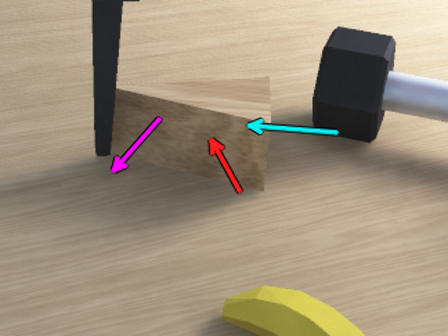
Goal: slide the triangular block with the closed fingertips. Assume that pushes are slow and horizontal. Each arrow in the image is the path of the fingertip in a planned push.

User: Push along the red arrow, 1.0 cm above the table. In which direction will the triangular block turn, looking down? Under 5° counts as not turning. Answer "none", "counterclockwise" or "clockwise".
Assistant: counterclockwise
